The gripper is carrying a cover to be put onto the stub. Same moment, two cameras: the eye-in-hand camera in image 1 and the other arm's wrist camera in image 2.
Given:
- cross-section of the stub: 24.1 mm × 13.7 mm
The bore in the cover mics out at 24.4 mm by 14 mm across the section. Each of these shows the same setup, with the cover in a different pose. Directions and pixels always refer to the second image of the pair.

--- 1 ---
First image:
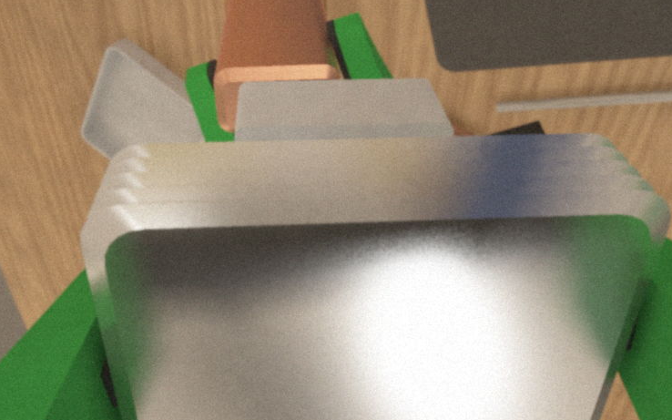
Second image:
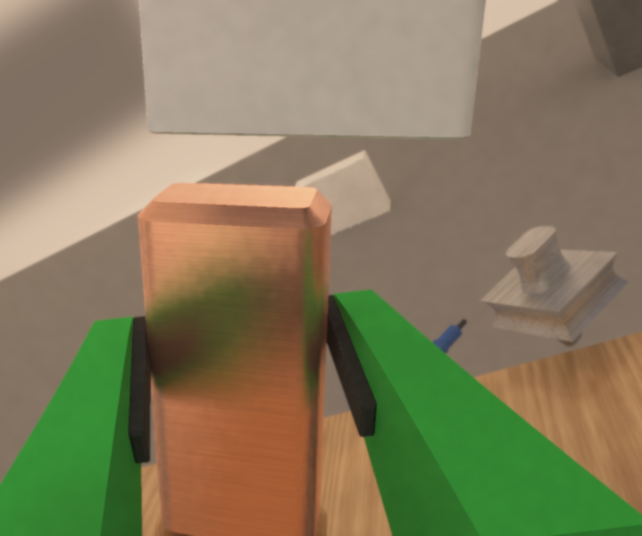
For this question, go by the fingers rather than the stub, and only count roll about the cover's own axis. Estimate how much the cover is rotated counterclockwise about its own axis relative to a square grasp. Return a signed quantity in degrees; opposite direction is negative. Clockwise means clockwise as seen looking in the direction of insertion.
-6
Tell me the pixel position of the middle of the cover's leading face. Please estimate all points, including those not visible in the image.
(311, 119)
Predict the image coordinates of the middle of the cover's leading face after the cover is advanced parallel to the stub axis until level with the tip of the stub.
(309, 202)

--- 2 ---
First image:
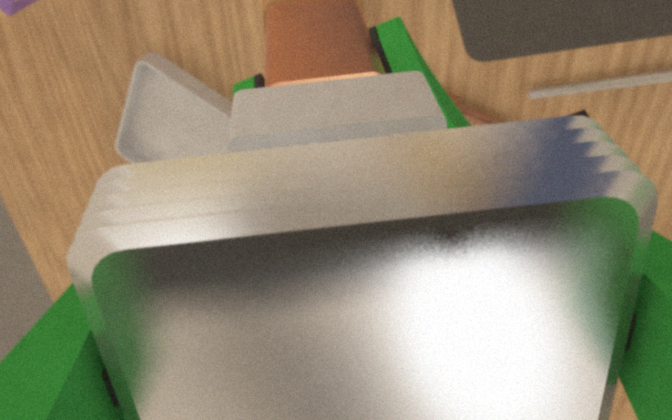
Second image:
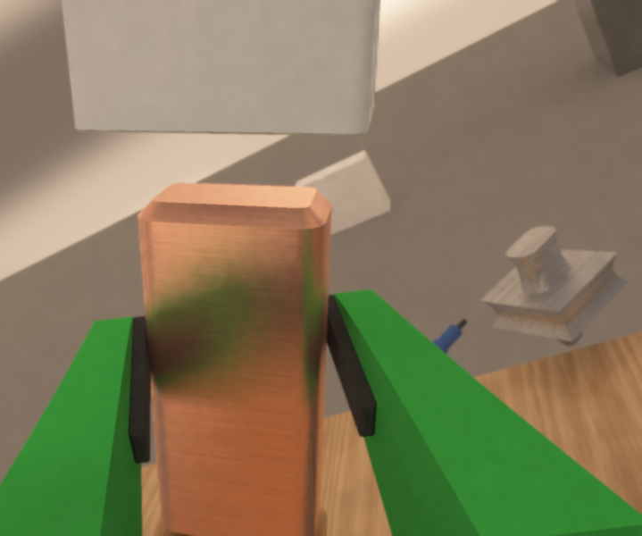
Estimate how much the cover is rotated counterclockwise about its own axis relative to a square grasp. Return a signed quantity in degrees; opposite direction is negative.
0
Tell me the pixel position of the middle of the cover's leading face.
(234, 117)
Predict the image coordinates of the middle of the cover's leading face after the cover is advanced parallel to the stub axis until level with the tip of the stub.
(235, 194)

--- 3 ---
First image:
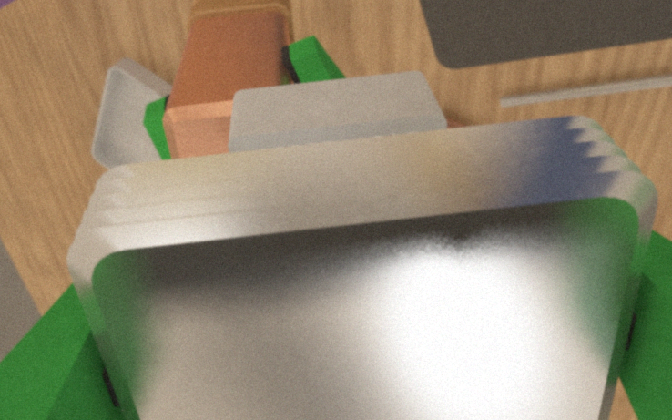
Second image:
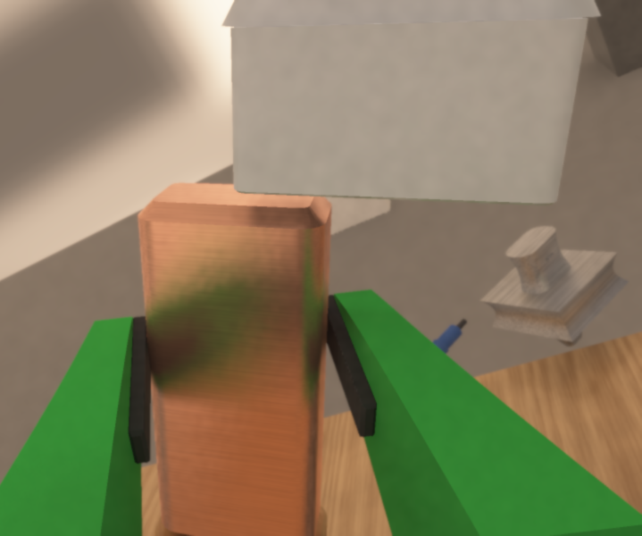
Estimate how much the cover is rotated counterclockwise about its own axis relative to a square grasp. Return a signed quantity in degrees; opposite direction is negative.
0
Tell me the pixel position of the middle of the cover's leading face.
(386, 174)
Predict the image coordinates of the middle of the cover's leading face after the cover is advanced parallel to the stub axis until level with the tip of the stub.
(385, 200)

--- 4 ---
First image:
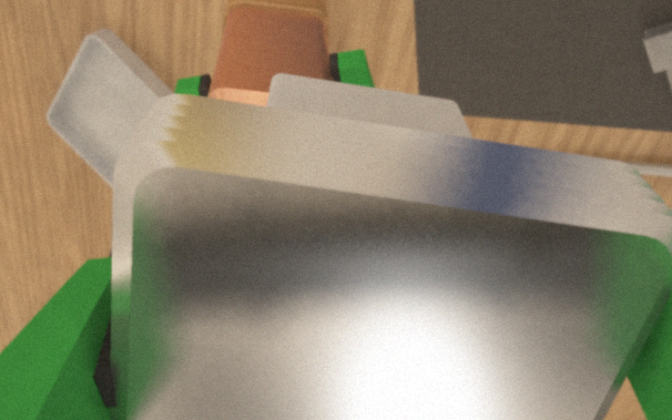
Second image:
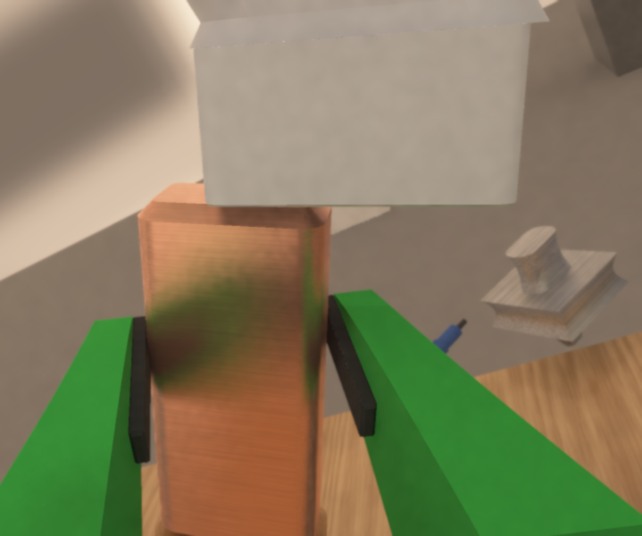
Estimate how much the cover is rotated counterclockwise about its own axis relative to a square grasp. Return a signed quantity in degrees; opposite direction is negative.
-15
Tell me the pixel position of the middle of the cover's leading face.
(357, 184)
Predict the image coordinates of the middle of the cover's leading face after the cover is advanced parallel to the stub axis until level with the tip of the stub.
(356, 198)

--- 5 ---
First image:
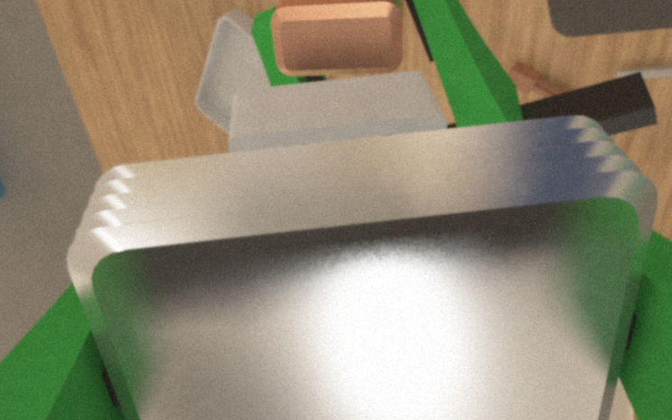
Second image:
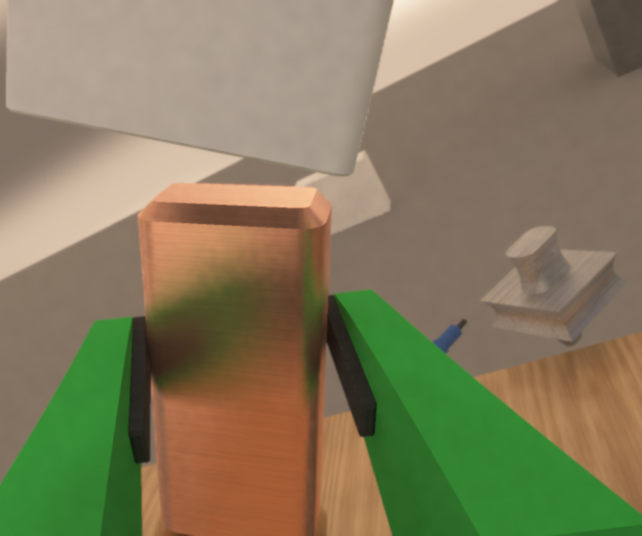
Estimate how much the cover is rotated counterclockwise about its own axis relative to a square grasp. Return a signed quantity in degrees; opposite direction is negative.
0
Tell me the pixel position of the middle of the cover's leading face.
(200, 124)
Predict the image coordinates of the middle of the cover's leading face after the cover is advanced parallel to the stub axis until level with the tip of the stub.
(204, 225)

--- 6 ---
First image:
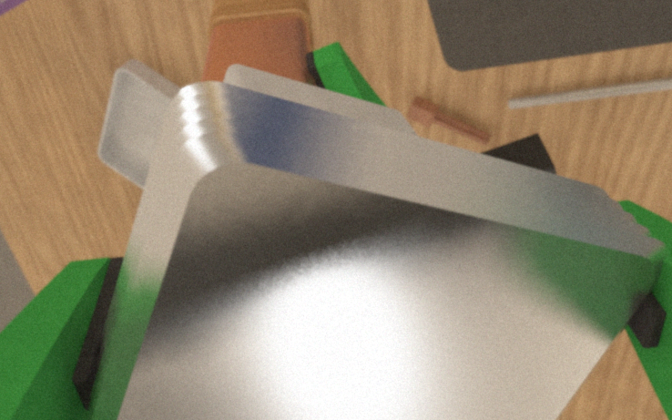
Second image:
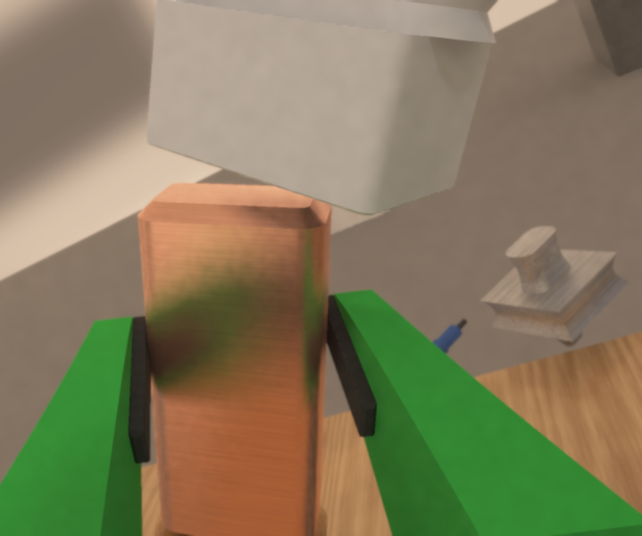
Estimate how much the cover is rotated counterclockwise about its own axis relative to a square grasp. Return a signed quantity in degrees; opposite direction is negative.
-26
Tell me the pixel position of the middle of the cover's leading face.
(296, 164)
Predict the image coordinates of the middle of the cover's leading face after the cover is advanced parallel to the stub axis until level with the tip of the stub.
(295, 193)
